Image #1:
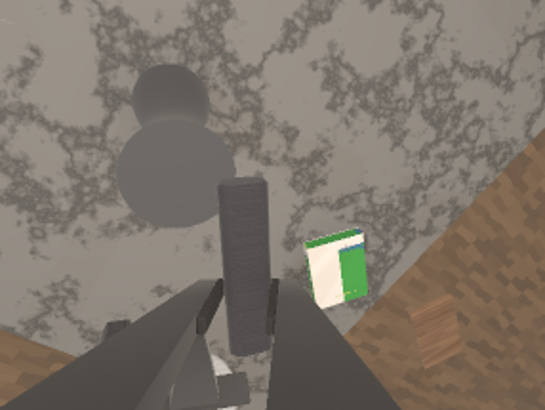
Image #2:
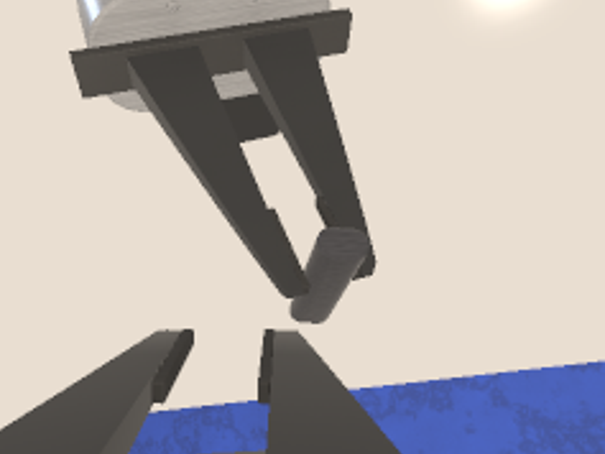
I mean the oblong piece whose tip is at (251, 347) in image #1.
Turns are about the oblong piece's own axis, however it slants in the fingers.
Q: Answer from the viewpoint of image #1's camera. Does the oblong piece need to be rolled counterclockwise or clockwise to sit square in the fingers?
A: Clockwise

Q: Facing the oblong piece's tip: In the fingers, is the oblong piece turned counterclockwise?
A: No
